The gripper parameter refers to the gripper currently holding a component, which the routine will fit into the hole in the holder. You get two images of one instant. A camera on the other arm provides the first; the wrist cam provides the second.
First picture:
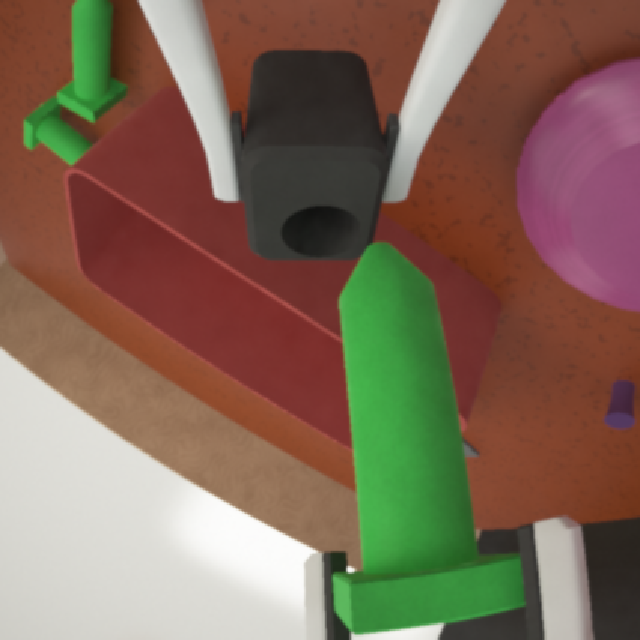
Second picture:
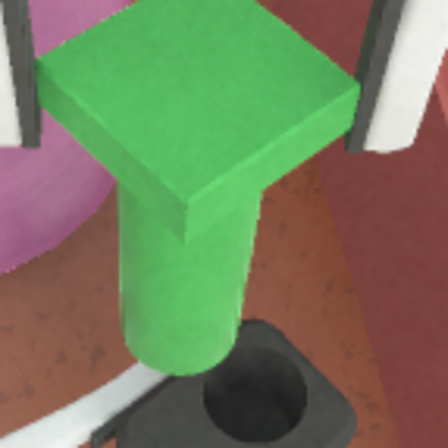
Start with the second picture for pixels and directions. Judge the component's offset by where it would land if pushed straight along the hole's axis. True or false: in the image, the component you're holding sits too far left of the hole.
True

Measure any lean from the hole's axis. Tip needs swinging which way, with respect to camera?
Away from the camera.

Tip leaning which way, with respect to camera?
Toward the camera.

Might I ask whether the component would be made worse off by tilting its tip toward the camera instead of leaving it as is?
Yes
